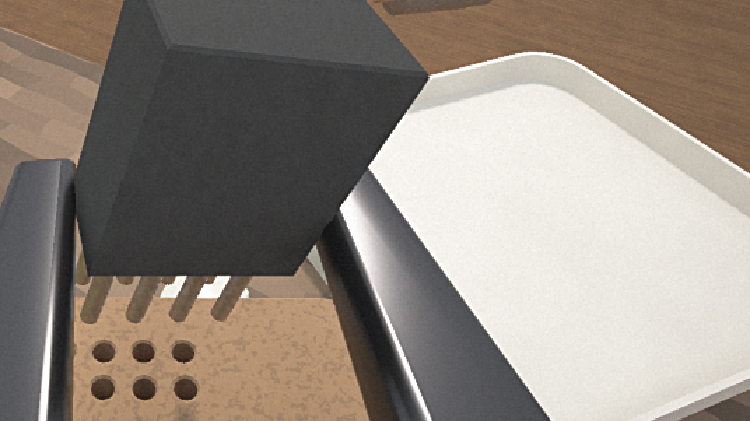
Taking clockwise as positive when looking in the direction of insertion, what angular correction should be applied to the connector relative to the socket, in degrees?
12°
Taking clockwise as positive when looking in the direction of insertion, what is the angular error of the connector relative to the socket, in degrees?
-12°
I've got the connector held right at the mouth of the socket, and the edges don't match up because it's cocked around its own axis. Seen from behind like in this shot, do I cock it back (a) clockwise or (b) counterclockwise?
a
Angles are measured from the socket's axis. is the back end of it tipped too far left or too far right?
right
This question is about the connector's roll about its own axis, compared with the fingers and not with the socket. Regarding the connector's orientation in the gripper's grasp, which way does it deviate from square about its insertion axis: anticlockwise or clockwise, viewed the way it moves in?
Anticlockwise
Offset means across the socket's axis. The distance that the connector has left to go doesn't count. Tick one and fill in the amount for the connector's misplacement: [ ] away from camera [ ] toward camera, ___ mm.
Away from camera, 1.3 mm
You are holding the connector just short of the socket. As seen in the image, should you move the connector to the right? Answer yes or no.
No
